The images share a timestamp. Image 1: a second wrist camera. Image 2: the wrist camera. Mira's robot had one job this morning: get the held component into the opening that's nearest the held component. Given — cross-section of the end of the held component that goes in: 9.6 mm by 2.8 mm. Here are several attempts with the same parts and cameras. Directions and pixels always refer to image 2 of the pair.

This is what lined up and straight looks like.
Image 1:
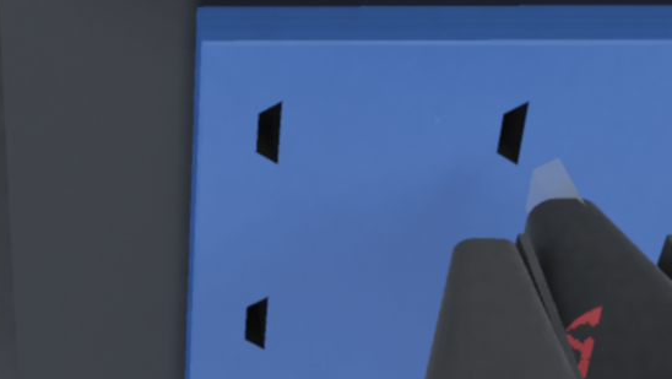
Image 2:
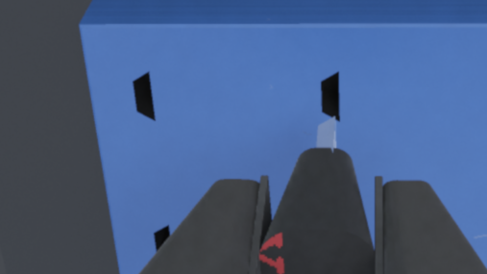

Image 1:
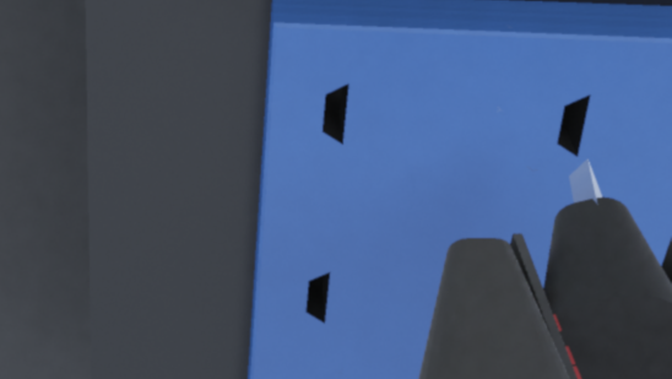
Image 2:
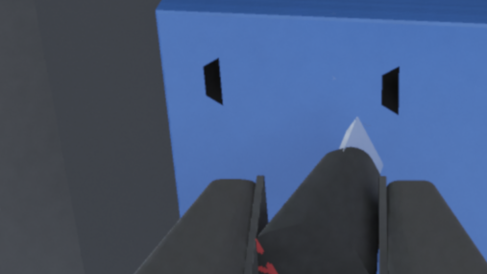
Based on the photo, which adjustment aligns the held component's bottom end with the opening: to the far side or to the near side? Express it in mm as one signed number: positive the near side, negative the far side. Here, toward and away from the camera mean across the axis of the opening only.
-2.0

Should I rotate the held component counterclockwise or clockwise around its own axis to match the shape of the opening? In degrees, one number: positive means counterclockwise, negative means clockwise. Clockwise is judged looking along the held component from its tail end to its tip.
-26
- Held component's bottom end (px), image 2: (363, 142)
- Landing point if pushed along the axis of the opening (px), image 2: (374, 78)
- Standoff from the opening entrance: 19.8 mm

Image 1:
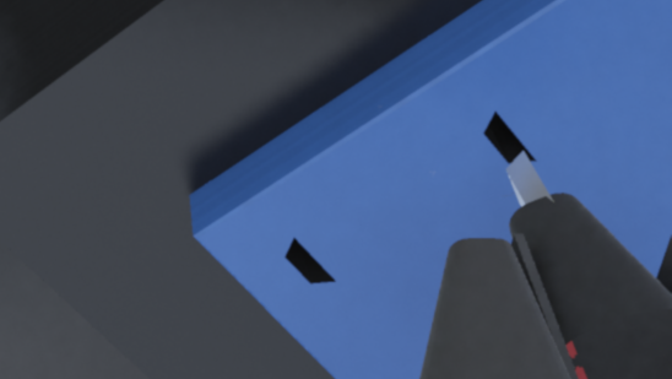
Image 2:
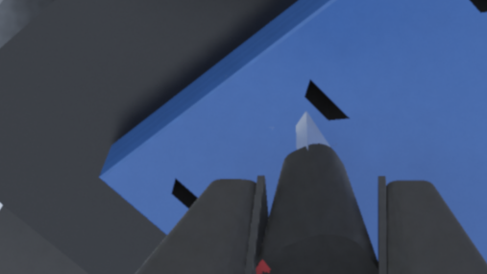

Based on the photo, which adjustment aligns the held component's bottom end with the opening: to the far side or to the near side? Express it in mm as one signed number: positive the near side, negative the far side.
-1.4

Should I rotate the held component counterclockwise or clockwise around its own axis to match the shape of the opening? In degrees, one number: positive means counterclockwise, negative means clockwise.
14

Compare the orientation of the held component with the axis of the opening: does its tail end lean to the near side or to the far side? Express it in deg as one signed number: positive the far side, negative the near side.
4
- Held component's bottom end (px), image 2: (312, 134)
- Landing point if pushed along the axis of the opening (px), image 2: (315, 96)
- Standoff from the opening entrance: 11.2 mm

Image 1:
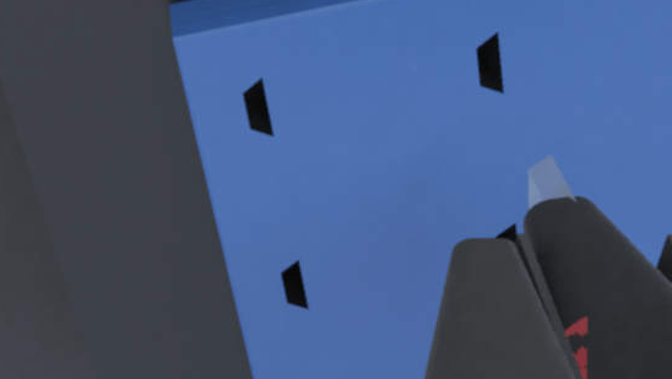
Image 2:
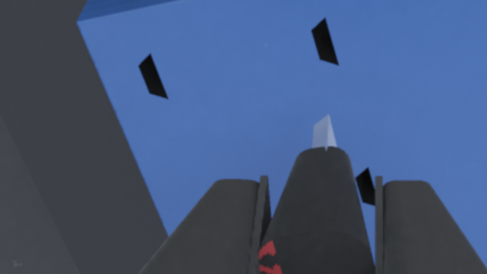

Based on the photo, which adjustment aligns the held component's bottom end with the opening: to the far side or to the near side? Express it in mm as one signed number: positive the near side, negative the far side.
4.5

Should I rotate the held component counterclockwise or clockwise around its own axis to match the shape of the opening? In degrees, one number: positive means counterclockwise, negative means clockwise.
3

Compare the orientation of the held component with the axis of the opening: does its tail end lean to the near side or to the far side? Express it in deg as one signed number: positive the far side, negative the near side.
0
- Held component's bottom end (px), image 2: (326, 138)
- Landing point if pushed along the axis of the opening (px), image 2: (330, 66)
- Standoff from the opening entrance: 21.9 mm

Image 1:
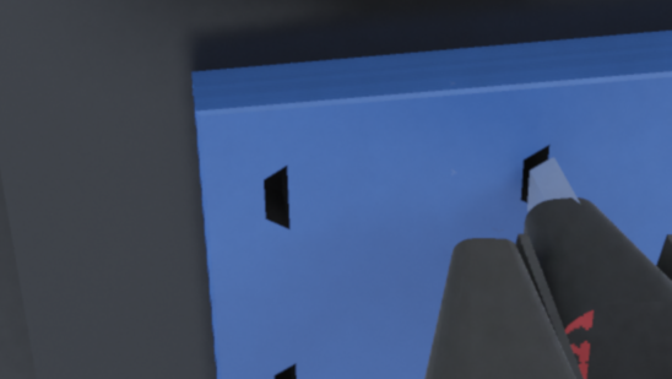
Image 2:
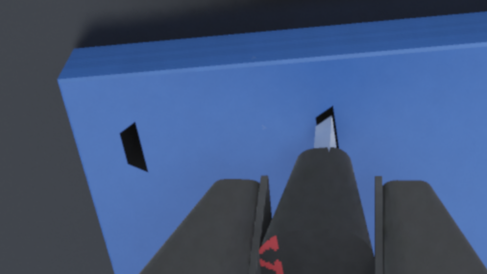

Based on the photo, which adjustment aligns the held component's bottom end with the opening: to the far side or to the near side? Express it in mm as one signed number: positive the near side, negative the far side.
0.0

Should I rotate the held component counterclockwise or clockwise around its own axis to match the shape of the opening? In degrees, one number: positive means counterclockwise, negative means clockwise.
0

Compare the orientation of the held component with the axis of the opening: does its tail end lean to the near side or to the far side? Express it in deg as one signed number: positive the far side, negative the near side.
0
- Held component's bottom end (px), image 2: (326, 140)
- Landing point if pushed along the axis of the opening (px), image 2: (327, 132)
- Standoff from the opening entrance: 2.1 mm

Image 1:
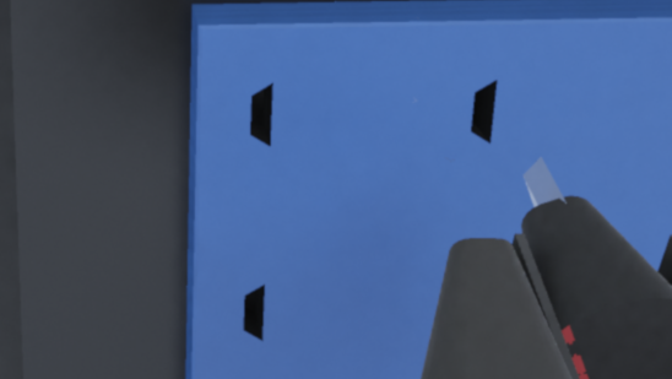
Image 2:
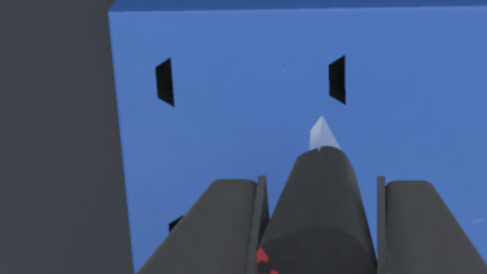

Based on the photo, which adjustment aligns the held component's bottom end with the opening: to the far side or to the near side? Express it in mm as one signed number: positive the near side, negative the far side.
-1.0

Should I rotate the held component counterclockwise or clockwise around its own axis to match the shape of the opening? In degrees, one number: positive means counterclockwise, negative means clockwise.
-24

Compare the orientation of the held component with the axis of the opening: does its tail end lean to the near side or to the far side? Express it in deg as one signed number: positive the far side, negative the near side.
9
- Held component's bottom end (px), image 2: (327, 140)
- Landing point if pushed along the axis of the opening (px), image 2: (328, 75)
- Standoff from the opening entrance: 27.5 mm
